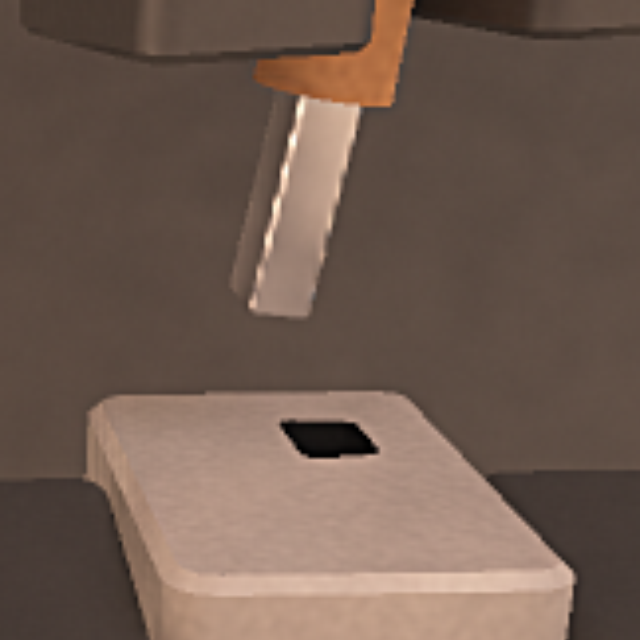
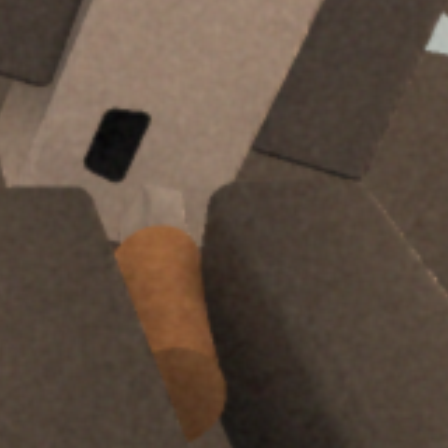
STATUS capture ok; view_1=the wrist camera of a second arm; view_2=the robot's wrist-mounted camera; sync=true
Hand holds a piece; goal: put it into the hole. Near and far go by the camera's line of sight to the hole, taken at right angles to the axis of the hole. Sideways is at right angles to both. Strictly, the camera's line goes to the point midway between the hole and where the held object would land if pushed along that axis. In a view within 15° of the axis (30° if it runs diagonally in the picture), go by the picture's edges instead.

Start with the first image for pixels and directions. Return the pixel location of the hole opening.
(328, 438)
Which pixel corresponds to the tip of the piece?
(268, 303)
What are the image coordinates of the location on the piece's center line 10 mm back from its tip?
(314, 121)
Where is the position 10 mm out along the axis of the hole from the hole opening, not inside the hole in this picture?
(345, 258)
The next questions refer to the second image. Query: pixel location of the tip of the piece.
(148, 215)
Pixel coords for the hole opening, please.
(115, 143)
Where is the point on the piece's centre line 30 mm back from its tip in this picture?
(168, 377)
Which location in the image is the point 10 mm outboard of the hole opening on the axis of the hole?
(136, 190)
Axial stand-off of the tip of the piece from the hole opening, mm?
6.9 mm
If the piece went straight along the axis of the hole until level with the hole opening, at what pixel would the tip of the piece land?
(134, 182)
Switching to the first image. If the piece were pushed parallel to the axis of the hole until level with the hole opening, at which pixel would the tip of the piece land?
(259, 423)
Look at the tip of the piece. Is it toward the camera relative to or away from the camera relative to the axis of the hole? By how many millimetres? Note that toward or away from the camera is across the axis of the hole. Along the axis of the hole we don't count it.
Away, 2.3 mm
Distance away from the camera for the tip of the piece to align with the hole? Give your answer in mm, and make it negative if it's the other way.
-2.3
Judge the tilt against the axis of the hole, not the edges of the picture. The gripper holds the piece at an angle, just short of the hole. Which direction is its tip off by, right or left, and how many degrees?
Left, 9 degrees
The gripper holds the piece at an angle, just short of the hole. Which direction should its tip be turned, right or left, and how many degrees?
Right, 9 degrees
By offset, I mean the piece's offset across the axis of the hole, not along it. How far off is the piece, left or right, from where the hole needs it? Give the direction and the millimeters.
3.9 mm left
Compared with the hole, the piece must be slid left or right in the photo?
Right
